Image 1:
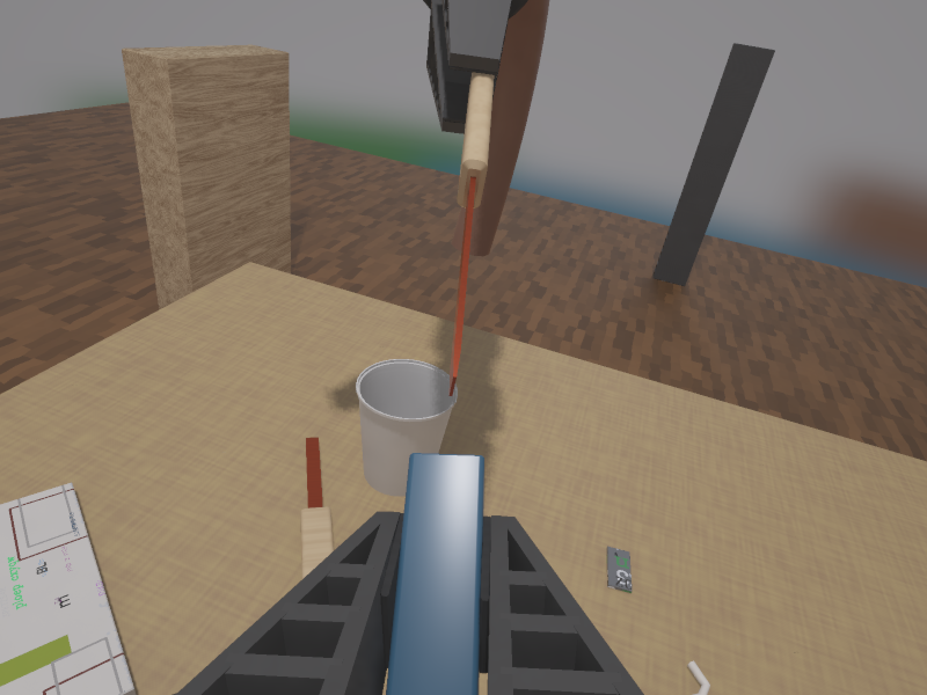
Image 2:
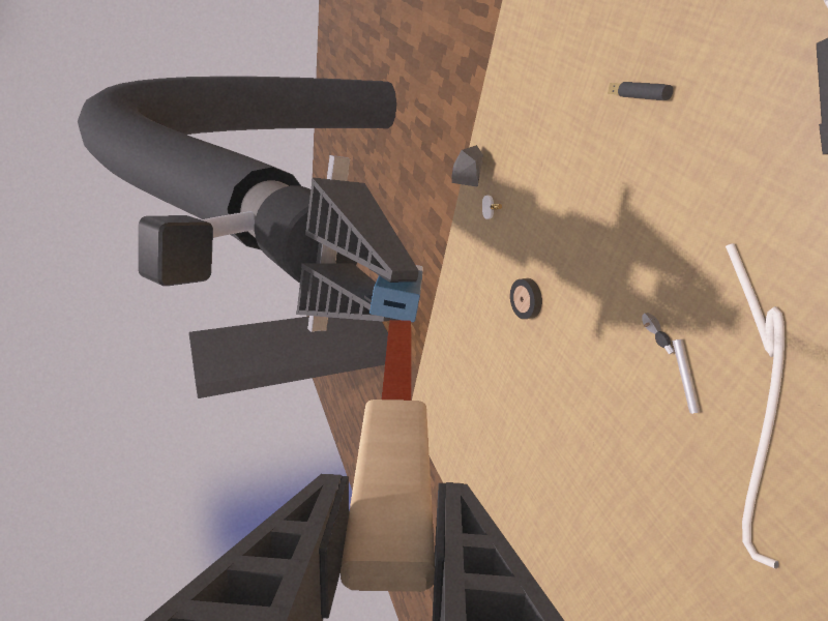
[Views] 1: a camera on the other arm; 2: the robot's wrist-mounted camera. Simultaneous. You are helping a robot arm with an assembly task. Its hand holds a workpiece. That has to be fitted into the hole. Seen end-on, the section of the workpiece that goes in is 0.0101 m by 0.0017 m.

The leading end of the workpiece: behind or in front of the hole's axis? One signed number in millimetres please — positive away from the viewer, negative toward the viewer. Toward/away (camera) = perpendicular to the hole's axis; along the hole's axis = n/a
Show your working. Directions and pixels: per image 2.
Image 2: tip at x=400, y=321, hole at x=394, y=304
Image 1: tip at x=452, y=386, hole at x=449, y=472
Let g be the gap along the axis, d the offset away from image 2's camera, and s the offset to the right in image 2
s ≈ 4.5 mm
In image 2 it looks 6.9 mm out along the axis: 0.33 g + 0.94 d - 0.02 s = 6.9
In image 1 it looks 21.2 mm out along the axis: 0.95 g + 0.03 d - 0.32 s = 21.2
Solving: g = 23.9 mm, d = -0.9 mm
Final answer: -0.9
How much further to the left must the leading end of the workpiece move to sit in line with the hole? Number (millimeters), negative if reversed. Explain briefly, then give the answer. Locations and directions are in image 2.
Tip at x=400, y=321, hole at x=394, y=304
Gap along the axis ≈ 23.9 mm
Pushed straight in, it lands at x=403, y=304
Its miss has a component of 8.8 px to the right
Scale that way ≈ 1.96 px/mm
Offset = 8.8 / 1.96 = 4.5 mm
Final answer: 4.5
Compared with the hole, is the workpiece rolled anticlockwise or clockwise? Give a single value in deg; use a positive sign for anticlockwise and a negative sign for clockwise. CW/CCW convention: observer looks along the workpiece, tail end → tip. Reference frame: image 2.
9
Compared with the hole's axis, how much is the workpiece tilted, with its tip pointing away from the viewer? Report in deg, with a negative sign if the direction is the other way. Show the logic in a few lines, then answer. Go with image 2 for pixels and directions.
Tip at x=400, y=321
50 mm back along its center line: x=397, y=372
If it were straight, that would be at x=390, y=368
The difference has a component of 2.5 px away from the viewer
At about 2.41 px/mm, that's 2.5 / 2.41 = 1.0 mm
Its tail end leans asin(1.0 / 50) = 1° that way, so its tip points toward the viewer
Final answer: -1
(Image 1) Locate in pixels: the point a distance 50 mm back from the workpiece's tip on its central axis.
x=466, y=243
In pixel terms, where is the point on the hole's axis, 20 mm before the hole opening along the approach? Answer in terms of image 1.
x=454, y=392
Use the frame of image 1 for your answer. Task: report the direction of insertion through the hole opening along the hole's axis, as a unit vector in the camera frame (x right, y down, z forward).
[-0.05, 0.85, -0.52]
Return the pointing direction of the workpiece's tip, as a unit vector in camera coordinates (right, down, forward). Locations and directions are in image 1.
[-0.07, 0.82, -0.57]
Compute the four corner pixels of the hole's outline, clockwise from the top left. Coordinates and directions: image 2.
x=384, y=299, x=406, y=303, x=404, y=309, x=383, y=305
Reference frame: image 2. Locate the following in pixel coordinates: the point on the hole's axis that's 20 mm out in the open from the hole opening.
x=391, y=318
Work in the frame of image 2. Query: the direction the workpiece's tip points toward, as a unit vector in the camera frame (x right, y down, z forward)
[-0.01, -0.36, 0.93]
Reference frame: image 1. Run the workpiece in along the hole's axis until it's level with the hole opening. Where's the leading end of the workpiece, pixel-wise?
x=446, y=479
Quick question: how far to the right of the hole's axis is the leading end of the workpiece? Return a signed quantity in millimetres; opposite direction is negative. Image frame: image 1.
-0.5
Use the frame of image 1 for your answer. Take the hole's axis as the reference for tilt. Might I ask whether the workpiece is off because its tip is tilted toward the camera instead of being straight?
Yes
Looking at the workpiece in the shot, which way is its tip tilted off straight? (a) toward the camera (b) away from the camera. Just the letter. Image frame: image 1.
a
